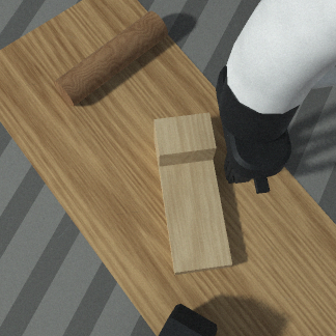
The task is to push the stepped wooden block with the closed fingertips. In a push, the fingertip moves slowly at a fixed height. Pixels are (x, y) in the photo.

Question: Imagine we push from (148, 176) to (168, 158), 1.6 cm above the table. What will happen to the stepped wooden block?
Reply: It slides, and turns clockwise by about 15° (seen from above).
